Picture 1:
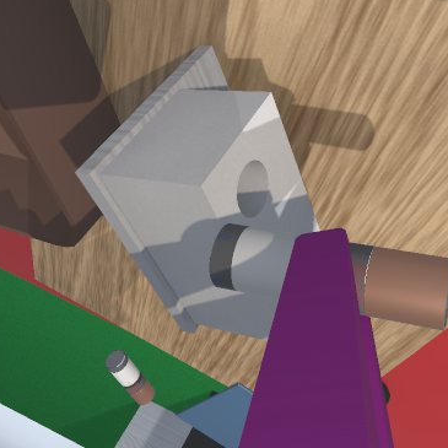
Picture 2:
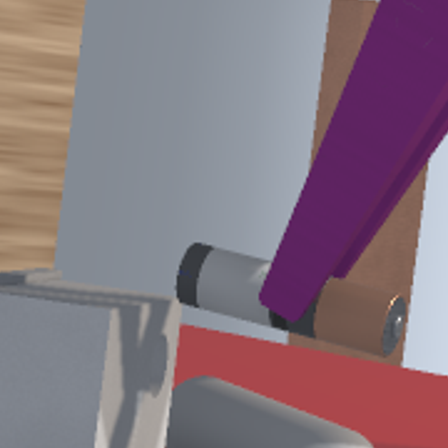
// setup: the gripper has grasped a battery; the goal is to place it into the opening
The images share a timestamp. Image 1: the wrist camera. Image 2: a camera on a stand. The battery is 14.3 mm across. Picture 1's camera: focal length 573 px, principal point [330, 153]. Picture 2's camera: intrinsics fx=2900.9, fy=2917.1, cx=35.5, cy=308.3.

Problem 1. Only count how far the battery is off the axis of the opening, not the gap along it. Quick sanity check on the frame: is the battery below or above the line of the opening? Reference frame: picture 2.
Above
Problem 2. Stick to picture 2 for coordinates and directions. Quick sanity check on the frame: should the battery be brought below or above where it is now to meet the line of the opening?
Below
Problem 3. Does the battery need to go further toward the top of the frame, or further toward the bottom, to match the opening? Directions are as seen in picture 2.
Further toward the bottom
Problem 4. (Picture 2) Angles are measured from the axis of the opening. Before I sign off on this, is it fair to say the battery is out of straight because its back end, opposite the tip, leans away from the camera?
No
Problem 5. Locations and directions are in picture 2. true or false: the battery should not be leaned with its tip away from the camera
true
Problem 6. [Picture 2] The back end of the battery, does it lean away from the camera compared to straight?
No
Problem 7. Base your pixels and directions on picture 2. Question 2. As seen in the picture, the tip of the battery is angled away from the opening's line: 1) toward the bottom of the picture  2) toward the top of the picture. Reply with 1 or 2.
2
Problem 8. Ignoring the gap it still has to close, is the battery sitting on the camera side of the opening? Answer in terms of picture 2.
Yes
